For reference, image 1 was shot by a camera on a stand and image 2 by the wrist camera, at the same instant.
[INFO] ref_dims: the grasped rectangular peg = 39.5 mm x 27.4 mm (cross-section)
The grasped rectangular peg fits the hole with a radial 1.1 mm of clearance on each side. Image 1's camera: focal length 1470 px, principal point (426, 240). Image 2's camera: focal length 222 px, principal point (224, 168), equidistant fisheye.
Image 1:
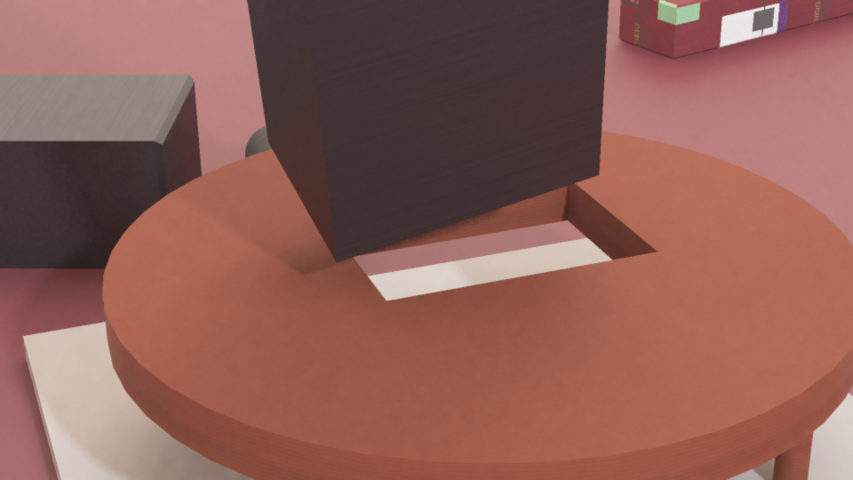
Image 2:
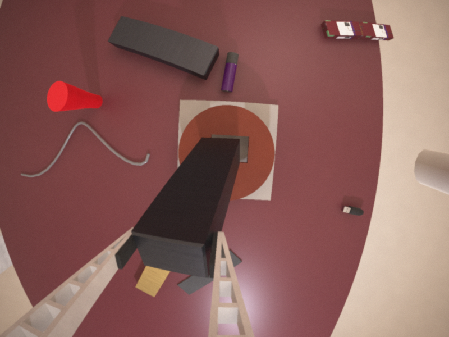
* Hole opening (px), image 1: (485, 234)
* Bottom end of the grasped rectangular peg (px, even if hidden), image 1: (431, 164)
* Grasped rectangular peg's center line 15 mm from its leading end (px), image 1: (426, 81)
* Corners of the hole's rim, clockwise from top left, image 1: (322, 217), (569, 178), (657, 251), (386, 300)
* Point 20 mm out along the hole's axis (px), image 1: (487, 107)
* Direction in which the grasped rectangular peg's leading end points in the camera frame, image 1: [0.04, 0.72, 0.70]
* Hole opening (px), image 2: (229, 148)
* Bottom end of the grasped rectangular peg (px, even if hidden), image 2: (221, 150)
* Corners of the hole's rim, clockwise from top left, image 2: (211, 134), (249, 136), (247, 163), (210, 161)
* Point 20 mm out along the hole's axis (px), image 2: (229, 150)
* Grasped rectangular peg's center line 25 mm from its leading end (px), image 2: (216, 160)
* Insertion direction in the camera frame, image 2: [0.01, -0.19, 0.98]
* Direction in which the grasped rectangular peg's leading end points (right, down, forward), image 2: [0.17, -0.45, 0.87]
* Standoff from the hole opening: 12.7 mm
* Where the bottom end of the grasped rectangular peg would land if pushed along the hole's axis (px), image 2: (221, 148)
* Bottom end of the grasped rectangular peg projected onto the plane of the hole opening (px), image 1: (431, 244)
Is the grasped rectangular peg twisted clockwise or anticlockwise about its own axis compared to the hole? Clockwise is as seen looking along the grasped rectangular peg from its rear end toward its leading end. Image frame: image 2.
Anticlockwise
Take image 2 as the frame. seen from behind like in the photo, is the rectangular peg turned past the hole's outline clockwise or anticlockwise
anticlockwise
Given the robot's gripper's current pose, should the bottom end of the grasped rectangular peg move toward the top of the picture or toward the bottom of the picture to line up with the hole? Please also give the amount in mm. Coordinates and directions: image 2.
0.0 mm
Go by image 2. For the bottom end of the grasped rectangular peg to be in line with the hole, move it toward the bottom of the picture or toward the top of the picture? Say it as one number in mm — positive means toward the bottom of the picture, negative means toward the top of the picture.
0.0
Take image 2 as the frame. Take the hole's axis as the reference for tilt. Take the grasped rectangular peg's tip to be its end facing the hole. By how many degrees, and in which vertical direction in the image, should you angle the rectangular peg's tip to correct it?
17° down
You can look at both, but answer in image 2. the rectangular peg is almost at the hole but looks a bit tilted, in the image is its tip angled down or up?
its tip is angled up.
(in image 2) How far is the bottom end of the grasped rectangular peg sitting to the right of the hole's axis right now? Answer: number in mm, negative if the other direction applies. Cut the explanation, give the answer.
-8.8
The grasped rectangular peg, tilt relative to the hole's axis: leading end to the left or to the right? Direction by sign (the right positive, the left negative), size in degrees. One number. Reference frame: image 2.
9
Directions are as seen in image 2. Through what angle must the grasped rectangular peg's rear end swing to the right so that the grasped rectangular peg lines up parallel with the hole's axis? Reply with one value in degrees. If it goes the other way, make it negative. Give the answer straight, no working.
9
